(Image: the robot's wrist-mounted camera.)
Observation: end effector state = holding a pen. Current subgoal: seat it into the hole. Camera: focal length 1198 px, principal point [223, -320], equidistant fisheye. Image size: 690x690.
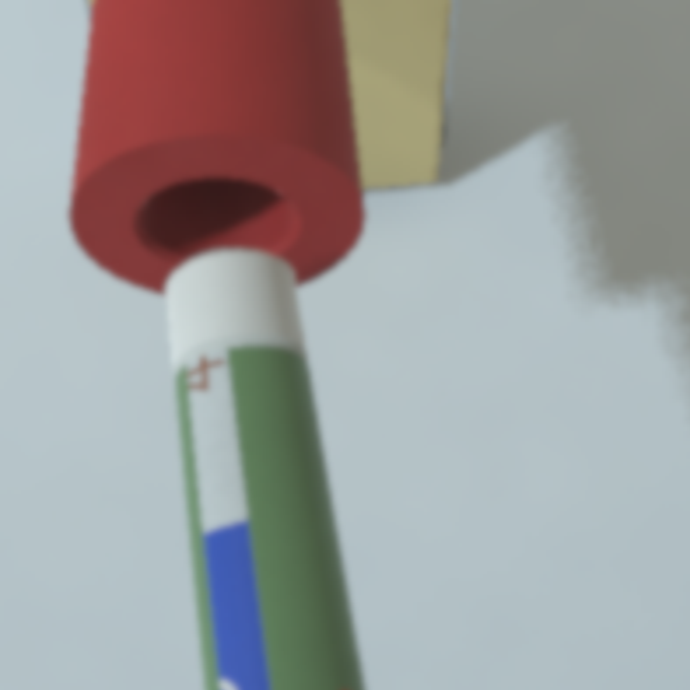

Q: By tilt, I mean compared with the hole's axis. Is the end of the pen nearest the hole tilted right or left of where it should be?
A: left
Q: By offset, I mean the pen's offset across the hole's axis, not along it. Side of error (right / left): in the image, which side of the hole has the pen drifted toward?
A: Right
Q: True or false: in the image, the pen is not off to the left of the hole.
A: True
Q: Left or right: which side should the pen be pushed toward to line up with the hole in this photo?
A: left
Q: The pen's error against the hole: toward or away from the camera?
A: Away
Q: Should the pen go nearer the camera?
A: Yes
